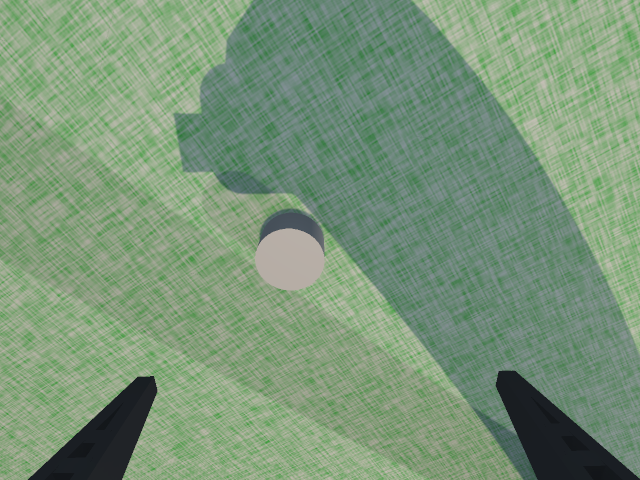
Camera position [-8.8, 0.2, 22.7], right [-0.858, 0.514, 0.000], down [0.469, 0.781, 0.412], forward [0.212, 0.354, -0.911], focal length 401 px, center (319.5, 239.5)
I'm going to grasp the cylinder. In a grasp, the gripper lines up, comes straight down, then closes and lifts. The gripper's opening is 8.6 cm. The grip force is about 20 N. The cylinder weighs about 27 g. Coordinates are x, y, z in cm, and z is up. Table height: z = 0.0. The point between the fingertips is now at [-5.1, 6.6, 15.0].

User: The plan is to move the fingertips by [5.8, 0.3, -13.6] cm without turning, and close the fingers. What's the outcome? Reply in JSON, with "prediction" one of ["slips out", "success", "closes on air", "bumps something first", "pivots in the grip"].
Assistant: {"prediction": "bumps something first"}

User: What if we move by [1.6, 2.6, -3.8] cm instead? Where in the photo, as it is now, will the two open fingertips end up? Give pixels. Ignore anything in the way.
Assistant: [205, 371] and [438, 367]

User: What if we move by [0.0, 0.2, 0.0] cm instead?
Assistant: [161, 390] and [499, 385]

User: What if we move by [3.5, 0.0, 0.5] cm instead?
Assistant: [45, 449] and [375, 444]

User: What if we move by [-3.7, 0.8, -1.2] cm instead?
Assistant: [298, 314] and [620, 309]

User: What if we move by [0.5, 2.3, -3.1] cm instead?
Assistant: [222, 365] and [470, 361]

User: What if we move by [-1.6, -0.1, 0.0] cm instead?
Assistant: [202, 355] and [556, 349]
